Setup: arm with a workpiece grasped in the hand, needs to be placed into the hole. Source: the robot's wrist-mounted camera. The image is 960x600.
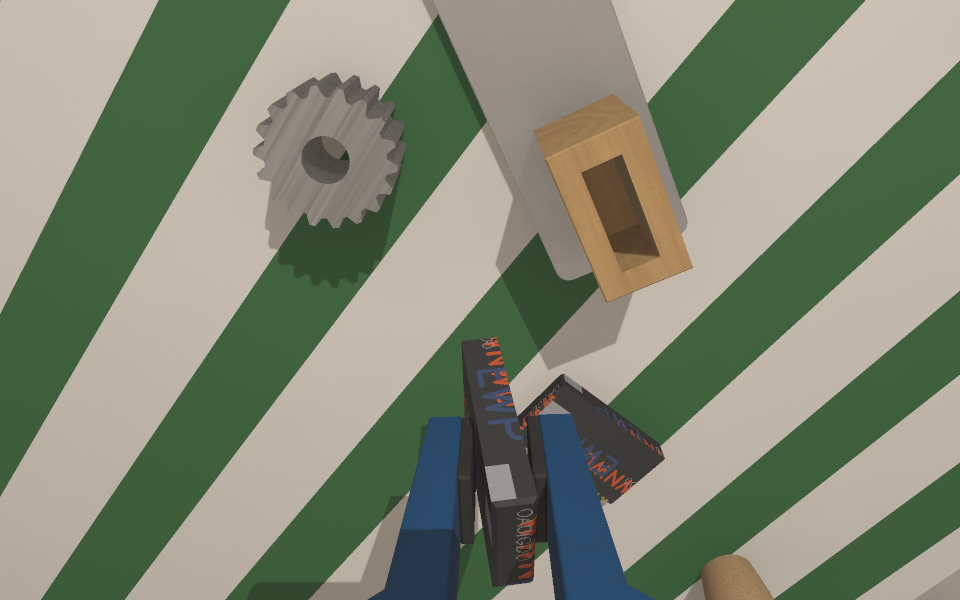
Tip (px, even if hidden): (479, 379)
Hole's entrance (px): (621, 215)
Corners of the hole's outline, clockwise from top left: (581, 172), (621, 154), (660, 256), (621, 272)
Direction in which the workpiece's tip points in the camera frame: [-0.14, -0.57, 0.81]
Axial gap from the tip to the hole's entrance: 12.8 mm
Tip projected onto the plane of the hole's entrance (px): (479, 350)
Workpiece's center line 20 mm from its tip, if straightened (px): (480, 432)

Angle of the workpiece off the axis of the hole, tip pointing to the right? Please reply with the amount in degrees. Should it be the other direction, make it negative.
-5

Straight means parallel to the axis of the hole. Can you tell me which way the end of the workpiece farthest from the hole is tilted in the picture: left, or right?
Right

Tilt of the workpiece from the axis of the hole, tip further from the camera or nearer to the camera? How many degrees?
11° nearer

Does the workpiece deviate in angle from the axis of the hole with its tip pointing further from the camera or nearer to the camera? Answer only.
Nearer

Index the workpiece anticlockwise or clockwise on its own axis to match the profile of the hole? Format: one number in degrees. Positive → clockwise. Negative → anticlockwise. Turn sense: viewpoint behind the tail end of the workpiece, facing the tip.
-23

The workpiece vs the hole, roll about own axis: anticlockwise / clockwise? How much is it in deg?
23° clockwise

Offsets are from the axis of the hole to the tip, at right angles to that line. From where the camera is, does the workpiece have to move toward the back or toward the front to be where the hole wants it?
front

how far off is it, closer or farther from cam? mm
farther, 26.0 mm
